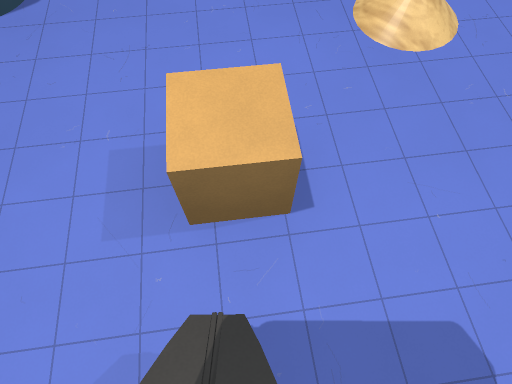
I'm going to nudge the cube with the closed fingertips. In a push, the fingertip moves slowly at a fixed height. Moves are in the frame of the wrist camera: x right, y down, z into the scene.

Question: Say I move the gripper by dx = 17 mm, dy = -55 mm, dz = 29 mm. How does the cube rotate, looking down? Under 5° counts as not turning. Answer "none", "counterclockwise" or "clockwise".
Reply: counterclockwise

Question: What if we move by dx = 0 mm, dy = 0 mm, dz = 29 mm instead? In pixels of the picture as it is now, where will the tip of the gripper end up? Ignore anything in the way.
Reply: (227, 300)

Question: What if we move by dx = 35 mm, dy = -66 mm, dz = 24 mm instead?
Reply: (326, 115)
